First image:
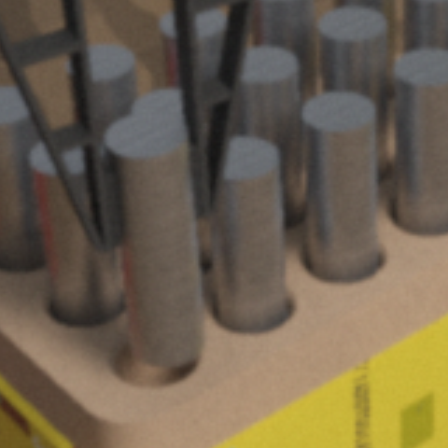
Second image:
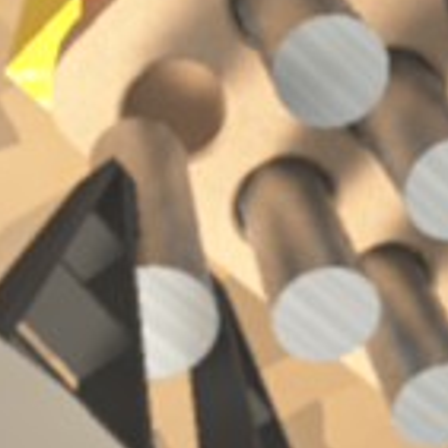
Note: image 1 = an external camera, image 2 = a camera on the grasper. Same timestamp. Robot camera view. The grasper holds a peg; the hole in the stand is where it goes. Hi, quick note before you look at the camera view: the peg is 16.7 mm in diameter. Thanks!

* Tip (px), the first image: [168, 342]
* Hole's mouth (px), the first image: [155, 357]
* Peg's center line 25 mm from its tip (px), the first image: [158, 252]
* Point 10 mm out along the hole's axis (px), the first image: [151, 323]
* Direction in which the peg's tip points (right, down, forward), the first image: [0.07, 0.80, 0.59]
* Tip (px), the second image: [137, 162]
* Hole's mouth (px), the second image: [175, 111]
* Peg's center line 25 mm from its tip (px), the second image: [143, 225]
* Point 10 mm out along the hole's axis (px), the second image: [179, 131]
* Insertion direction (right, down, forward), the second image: [-0.05, -0.23, 0.97]
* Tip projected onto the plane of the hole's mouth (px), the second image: [135, 140]
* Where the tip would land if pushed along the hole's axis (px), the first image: [172, 379]
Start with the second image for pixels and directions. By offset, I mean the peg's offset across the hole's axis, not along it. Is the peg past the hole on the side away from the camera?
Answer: Yes
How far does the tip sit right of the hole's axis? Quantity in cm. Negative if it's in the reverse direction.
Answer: -0.8
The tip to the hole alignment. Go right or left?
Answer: Right
